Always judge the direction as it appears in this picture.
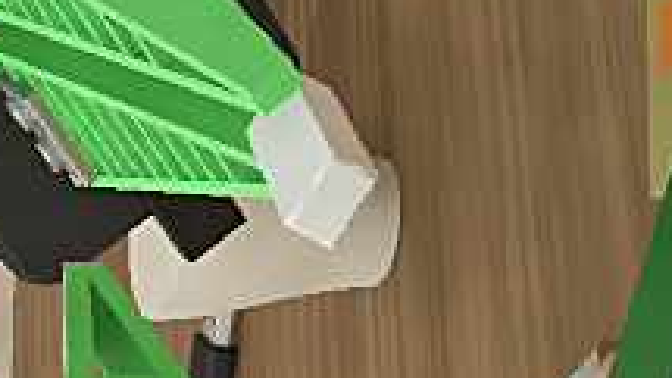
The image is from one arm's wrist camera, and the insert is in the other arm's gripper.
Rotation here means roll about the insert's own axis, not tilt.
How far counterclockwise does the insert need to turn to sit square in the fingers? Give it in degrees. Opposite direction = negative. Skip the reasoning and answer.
-28
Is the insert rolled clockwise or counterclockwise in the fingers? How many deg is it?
28° counterclockwise
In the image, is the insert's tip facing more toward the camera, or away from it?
toward
